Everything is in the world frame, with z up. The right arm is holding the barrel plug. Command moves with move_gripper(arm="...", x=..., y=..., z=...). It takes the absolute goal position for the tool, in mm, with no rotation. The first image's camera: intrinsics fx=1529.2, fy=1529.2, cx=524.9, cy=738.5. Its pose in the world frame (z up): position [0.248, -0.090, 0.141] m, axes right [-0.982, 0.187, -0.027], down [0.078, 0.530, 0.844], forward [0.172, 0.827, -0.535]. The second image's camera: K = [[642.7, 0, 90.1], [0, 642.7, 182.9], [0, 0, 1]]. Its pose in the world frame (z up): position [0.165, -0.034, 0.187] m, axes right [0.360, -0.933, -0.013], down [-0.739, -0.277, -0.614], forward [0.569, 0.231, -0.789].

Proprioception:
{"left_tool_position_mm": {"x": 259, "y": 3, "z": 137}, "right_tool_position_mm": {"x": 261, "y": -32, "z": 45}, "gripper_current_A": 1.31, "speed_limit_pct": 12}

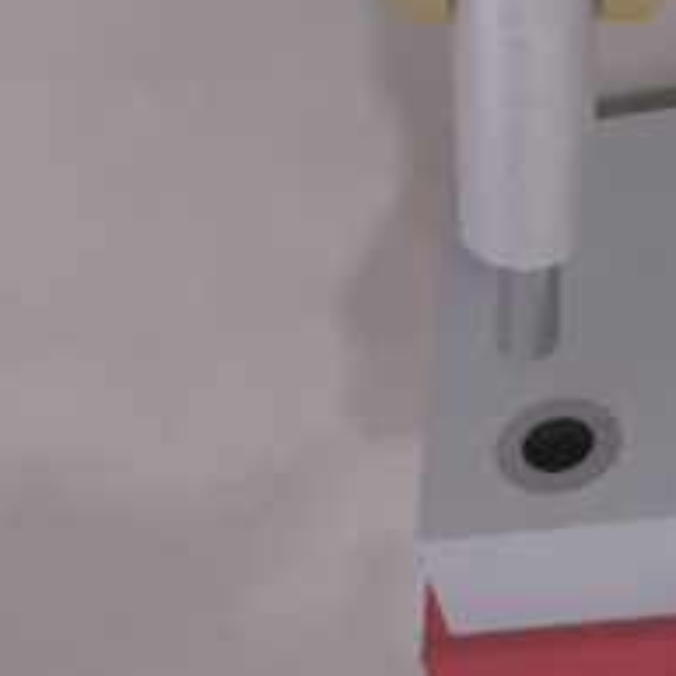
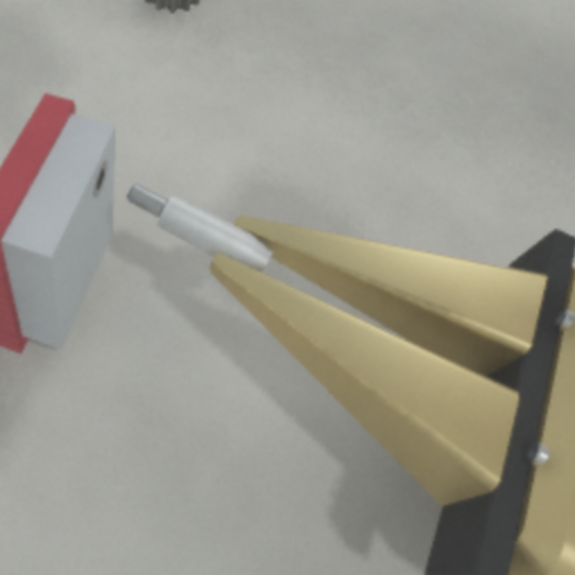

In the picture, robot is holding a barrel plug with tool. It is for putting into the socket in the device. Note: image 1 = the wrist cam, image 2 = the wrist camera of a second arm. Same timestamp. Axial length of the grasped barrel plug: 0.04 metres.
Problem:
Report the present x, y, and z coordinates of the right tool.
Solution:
{"x": 261, "y": -32, "z": 45}
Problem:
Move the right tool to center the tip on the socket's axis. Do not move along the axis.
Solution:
move_gripper(arm="right", x=260, y=-32, z=48)
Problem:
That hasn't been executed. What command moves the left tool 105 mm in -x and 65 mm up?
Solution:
move_gripper(arm="left", x=154, y=3, z=202)
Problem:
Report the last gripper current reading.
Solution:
1.31 A
